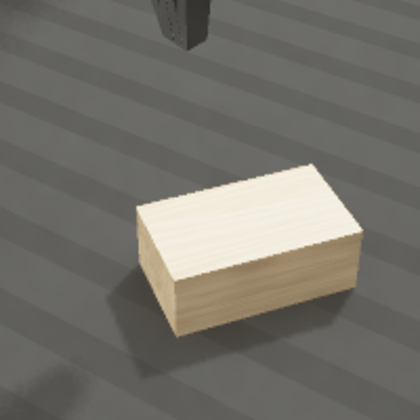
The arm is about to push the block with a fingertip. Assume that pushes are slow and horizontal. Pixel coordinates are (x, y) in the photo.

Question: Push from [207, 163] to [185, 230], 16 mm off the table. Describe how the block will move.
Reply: It slides, and turns counterclockwise by about 30° (seen from above).
